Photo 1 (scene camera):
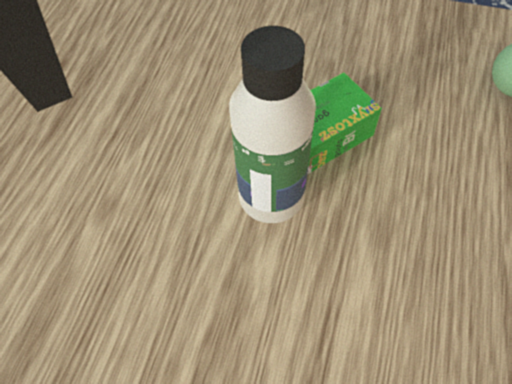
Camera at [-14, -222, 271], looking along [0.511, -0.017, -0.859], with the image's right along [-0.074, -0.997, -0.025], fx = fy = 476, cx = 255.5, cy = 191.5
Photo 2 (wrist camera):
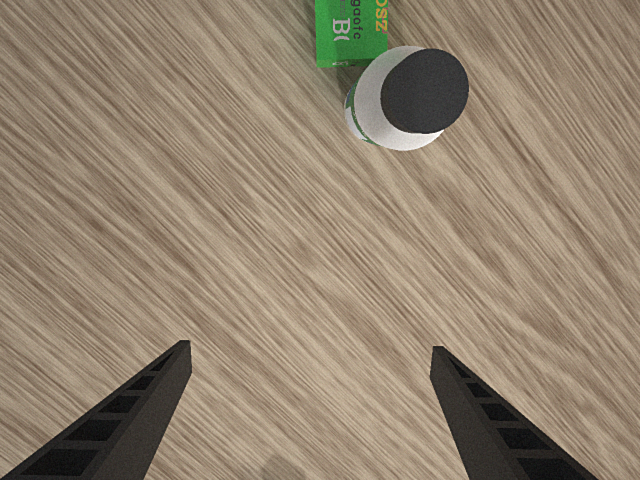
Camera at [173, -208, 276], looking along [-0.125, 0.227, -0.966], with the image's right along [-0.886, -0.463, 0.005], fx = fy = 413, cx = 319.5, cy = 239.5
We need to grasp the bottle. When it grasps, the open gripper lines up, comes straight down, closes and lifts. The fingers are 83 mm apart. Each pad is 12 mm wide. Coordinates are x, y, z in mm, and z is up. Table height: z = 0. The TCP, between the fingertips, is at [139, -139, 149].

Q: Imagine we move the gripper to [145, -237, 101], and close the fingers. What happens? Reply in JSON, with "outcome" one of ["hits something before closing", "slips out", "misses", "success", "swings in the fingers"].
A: {"outcome": "success"}

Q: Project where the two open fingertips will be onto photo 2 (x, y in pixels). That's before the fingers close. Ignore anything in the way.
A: [308, 93] and [514, 99]

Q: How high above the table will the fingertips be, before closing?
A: 101 mm

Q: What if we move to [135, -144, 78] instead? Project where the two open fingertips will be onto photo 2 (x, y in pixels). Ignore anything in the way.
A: [243, 277] and [406, 281]

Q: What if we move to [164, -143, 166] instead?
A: [100, 340] and [381, 346]

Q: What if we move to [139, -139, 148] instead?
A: [192, 355] and [430, 360]

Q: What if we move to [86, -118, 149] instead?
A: [300, 460] and [521, 465]
